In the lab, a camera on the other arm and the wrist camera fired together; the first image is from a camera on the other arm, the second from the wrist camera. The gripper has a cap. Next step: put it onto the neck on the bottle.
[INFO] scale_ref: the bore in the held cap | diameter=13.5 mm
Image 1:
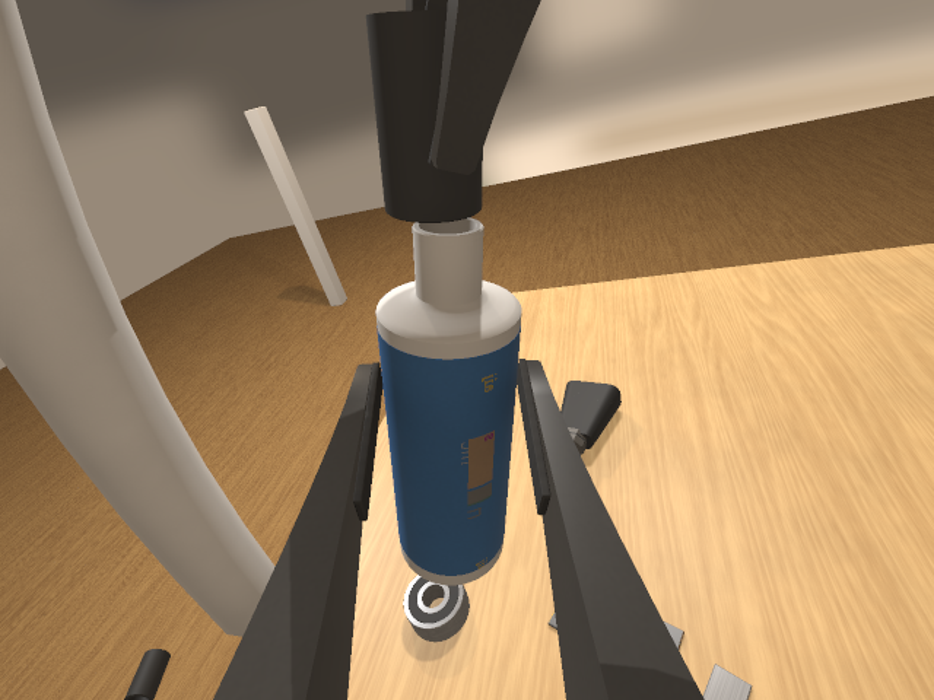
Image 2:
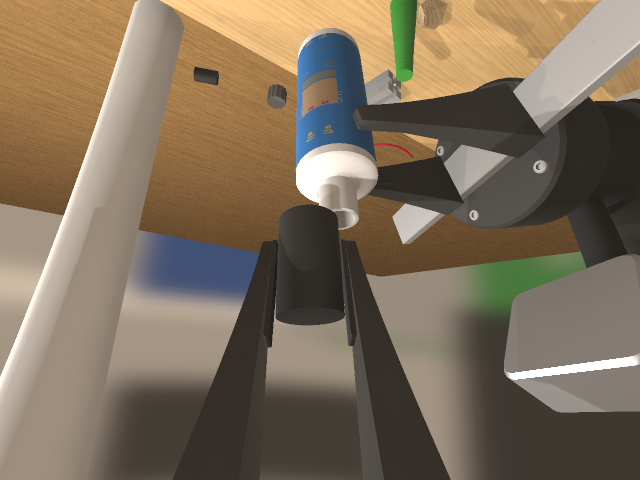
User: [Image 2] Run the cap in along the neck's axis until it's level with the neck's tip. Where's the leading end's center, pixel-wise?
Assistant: [308, 219]

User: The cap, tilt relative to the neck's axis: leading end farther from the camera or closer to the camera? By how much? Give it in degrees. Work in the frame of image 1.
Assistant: farther, 1°

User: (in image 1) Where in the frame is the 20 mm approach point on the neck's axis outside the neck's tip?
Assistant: [446, 91]

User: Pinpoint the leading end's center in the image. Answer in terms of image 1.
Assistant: [433, 208]

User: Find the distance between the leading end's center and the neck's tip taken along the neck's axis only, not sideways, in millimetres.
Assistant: 0.3 mm

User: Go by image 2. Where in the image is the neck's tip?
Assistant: [339, 220]

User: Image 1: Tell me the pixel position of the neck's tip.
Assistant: [448, 225]

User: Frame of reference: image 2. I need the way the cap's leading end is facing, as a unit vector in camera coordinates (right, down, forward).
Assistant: [-0.03, -0.88, 0.48]

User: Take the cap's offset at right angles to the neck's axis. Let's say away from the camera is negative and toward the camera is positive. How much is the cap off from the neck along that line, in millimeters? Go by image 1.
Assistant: -9.2 mm

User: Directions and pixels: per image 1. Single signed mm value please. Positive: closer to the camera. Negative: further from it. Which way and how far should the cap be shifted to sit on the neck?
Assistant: 9.2

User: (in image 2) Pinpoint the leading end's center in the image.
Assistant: [308, 220]

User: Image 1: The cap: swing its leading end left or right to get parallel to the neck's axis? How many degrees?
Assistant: left, 1°

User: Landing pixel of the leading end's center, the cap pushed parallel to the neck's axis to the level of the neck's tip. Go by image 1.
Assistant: [433, 210]

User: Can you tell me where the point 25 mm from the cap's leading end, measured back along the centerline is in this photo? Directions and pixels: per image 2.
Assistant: [310, 300]

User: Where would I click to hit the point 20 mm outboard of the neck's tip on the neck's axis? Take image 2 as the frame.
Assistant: [343, 280]

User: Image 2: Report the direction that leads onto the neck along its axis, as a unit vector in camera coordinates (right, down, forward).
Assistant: [-0.02, -0.87, 0.50]

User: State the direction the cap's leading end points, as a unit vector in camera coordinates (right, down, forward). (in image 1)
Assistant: [0.01, 0.85, 0.53]
